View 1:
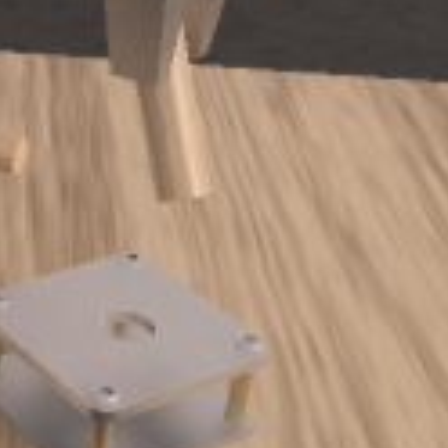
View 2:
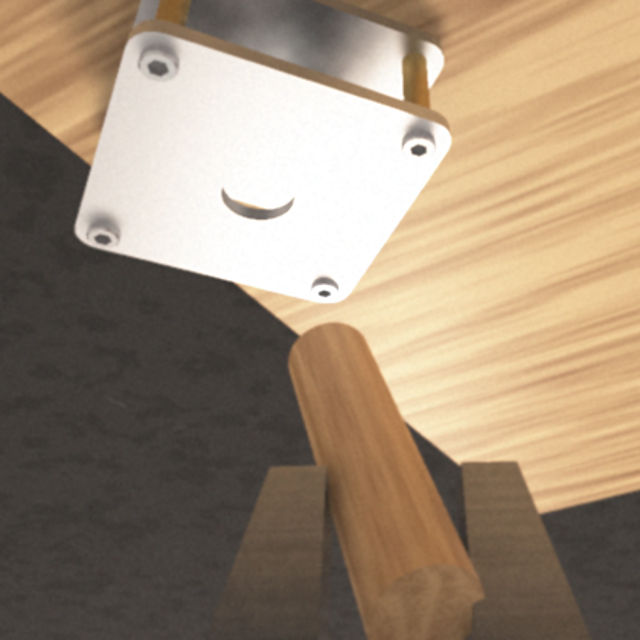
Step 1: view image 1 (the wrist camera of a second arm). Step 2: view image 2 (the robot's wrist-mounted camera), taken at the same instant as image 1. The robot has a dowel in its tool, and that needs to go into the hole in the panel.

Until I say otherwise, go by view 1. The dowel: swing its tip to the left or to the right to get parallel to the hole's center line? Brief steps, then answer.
Tip at (184, 198)
20 mm back along its center line: (170, 118)
If it were straight, that would be at (195, 124)
The difference has a component of 26.1 px to the left
At about 4.17 px/mm, that's 26.1 / 4.17 = 6.3 mm
Its rear end leans asin(6.3 / 20) = 18° that way, so its tip points to the right
=> left

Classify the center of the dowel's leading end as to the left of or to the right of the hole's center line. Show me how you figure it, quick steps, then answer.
Tip at (184, 198), hole at (127, 326)
Gap along the axis ≈ 32.6 mm
Pushed straight in, it lands at (166, 308)
Its miss has a component of 35.5 px to the right
Scale that way ≈ 3.96 px/mm
Offset = 35.5 / 3.96 = 9.0 mm
=> right

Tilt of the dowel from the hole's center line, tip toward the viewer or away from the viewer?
toward

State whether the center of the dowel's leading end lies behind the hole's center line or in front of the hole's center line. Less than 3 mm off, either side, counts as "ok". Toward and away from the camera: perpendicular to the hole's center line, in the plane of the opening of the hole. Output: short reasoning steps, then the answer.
View 1: tip at (184, 198), hole at (127, 326)
View 2: tip at (329, 358), hole at (258, 196)
Let g be the gap along the axis, d the offset away from view 1's camera, and s the offset to the right in view 1
s ≈ 9.0 mm
In view 1 it looks 33.6 mm out along the axis: 0.84 g + 0.54 d - 0.01 s = 33.6
In view 2 it looks 14.6 mm across the axis (right is positive): 0.85 d + 0.53 s = 14.6
Solving: g = 32.7 mm, d = 11.6 mm
=> behind
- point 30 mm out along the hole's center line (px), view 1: (142, 223)
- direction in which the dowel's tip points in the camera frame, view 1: [0.18, 0.98, 0.04]
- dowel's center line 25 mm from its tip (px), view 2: (364, 450)
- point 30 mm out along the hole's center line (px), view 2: (241, 332)
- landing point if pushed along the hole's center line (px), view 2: (335, 210)

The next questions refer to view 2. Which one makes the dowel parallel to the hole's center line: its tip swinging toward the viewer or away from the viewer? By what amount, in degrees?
toward, 28°

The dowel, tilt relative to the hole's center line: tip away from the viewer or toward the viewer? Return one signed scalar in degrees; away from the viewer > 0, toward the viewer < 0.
28
